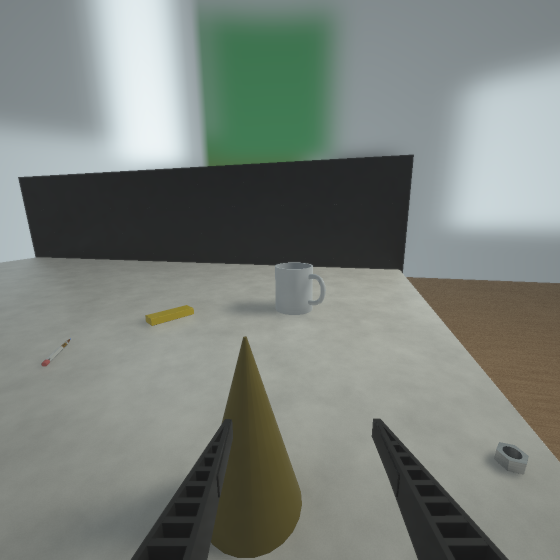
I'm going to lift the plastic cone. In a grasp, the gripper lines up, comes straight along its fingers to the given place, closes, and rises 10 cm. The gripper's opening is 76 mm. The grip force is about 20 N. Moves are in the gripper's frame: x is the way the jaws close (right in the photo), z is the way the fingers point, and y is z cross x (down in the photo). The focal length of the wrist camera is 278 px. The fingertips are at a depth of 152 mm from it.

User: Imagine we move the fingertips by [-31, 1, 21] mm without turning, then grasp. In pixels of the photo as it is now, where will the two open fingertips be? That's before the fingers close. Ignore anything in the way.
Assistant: [188, 404] and [311, 404]

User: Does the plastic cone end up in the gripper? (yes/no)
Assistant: no
